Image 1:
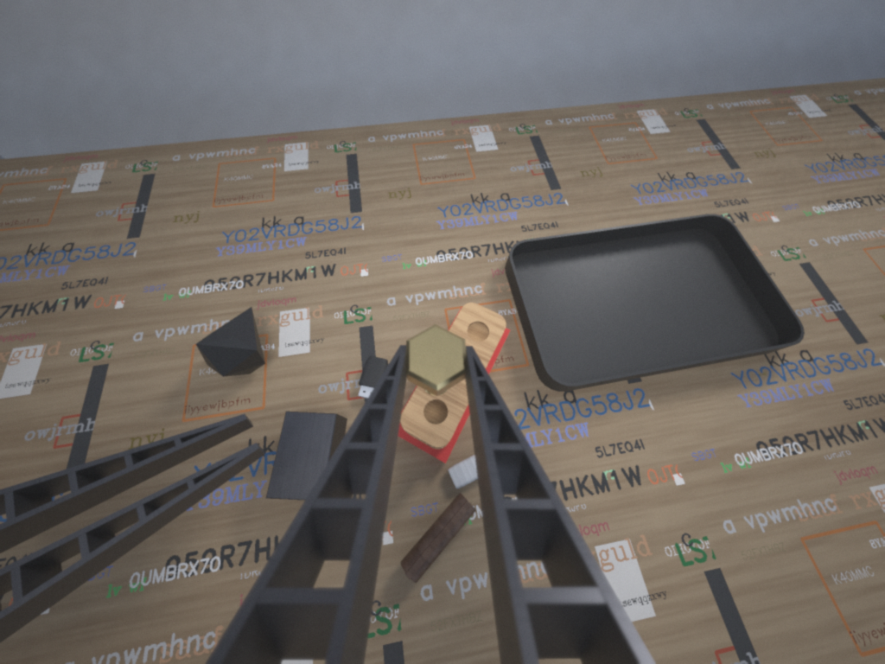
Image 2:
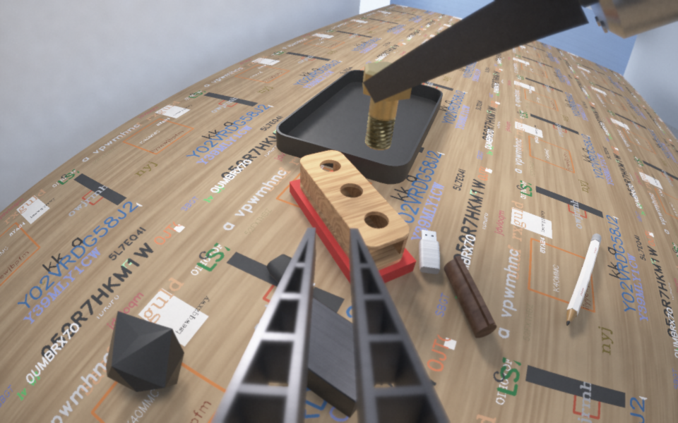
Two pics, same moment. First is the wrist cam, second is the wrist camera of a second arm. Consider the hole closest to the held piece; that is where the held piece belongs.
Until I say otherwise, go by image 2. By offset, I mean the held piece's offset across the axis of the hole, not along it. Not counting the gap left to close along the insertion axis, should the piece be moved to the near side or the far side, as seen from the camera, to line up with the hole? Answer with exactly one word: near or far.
near
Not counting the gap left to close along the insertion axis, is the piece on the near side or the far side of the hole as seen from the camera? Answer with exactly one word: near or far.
far
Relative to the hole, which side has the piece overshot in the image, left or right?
Left
